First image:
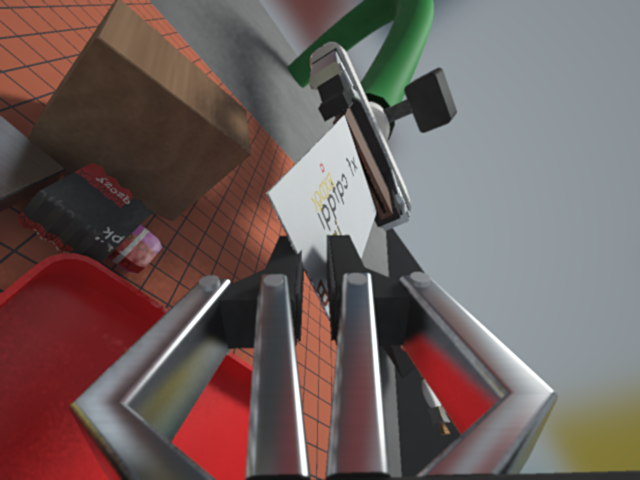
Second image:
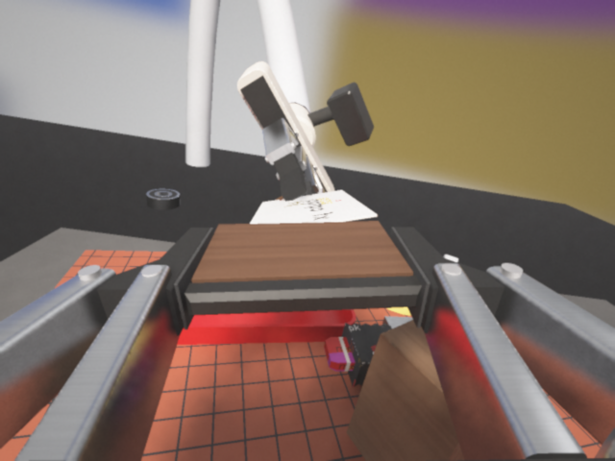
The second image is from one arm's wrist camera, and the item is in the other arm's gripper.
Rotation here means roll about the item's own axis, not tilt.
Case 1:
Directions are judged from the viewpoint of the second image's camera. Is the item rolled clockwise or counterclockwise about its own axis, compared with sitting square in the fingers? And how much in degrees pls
Clockwise, 22 degrees

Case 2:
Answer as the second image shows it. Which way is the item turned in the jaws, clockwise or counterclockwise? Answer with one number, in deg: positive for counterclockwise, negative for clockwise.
-22

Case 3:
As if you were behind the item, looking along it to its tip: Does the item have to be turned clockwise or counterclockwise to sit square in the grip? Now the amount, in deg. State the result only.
Clockwise, 22 degrees
